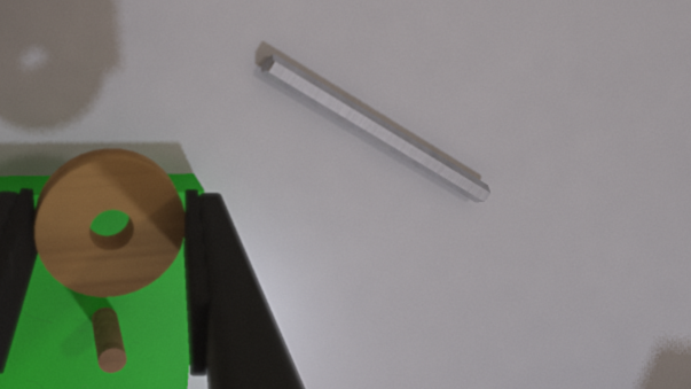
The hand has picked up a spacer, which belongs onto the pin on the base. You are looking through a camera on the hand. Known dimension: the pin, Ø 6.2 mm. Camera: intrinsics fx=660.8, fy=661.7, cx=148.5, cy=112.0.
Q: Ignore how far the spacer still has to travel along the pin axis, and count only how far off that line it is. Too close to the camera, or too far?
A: Too close.
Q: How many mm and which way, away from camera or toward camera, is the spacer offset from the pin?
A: 34.9 mm toward the camera.
